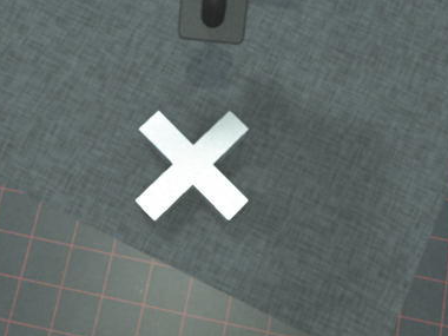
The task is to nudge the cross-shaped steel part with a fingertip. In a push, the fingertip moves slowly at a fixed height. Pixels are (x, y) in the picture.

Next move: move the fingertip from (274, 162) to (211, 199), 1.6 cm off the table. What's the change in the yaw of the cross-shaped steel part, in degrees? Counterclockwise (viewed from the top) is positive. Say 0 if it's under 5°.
-29

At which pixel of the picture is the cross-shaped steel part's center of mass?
(192, 167)

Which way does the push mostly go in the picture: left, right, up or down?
left
